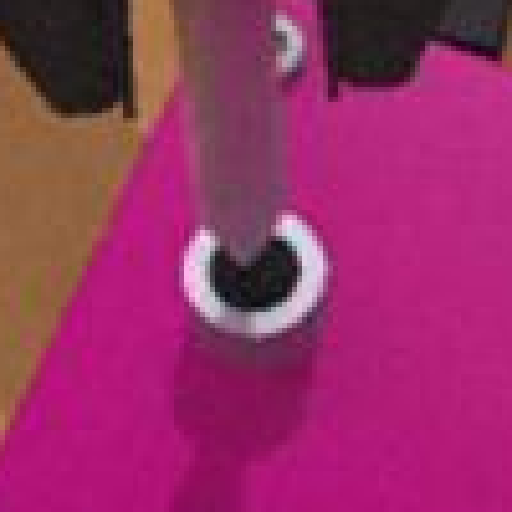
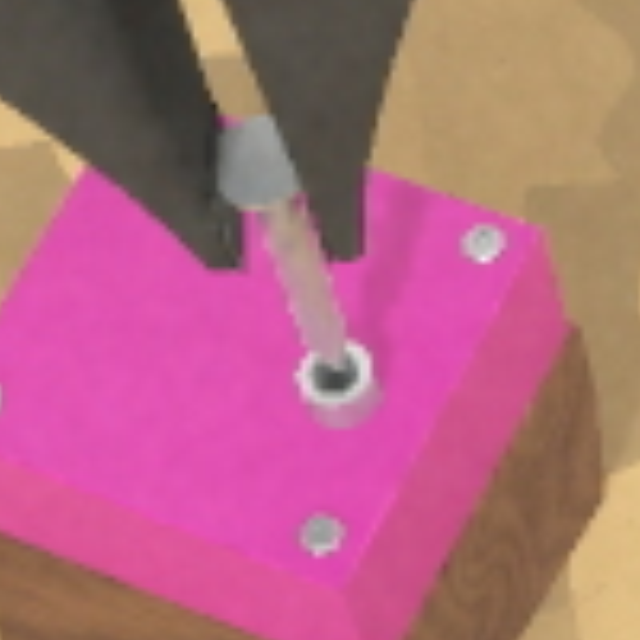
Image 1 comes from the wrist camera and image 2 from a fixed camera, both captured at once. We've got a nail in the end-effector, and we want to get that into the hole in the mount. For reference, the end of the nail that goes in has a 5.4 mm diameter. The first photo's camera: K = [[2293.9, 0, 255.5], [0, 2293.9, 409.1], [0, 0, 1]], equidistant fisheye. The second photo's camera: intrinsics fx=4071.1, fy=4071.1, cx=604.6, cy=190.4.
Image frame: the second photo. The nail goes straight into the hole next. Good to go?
Yes. It's lined up and straight, so guide it straight in.
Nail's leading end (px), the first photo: (245, 261)
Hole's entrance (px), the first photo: (254, 270)
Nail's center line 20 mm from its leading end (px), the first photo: (232, 112)
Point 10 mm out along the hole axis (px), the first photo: (248, 201)
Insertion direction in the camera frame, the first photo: [0.03, 0.36, 0.93]
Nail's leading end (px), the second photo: (337, 369)
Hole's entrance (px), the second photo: (335, 372)
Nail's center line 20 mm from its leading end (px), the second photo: (307, 287)
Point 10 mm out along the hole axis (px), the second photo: (320, 332)
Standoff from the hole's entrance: 1.0 mm
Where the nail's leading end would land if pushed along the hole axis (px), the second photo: (339, 373)
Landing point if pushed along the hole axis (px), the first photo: (246, 267)
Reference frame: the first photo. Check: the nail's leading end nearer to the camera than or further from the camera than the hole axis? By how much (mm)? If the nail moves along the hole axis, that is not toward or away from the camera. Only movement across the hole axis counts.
Further, 0.2 mm
